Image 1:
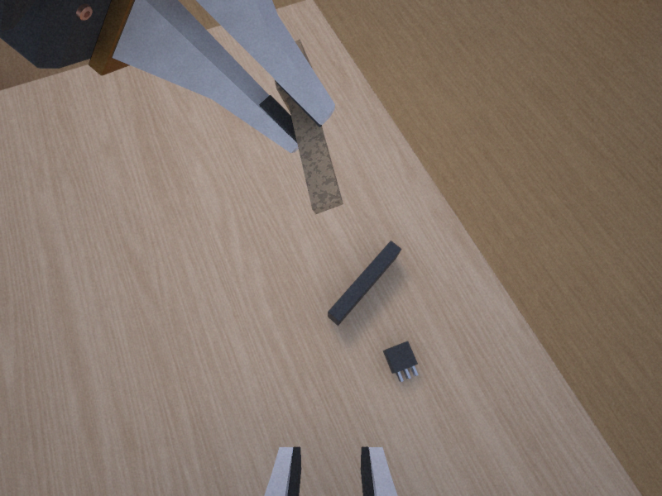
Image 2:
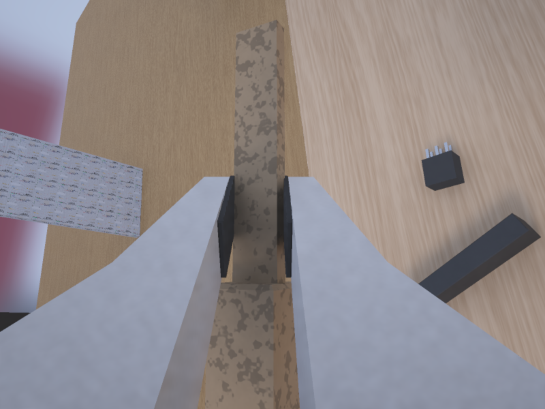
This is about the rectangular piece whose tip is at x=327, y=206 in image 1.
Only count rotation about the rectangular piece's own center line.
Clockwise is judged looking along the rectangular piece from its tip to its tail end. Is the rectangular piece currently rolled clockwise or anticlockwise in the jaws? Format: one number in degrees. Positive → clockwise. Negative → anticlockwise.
+28
